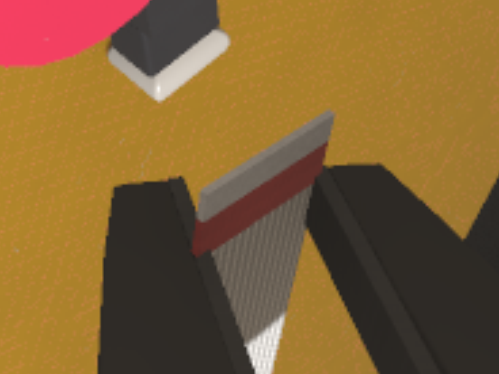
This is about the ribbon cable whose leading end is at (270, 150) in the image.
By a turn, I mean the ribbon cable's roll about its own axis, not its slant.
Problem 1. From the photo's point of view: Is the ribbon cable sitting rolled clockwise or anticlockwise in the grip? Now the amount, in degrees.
29° anticlockwise
